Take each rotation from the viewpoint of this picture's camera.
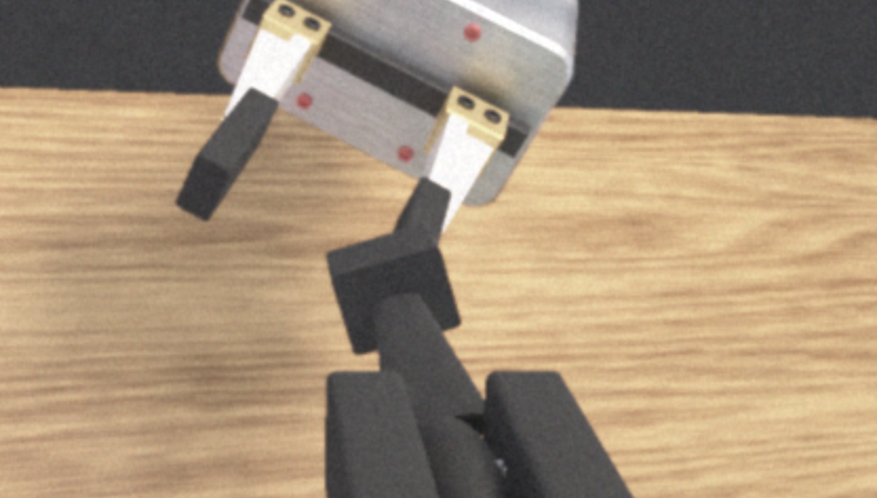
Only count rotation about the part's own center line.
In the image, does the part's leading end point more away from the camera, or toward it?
away
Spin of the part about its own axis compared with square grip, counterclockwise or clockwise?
counterclockwise
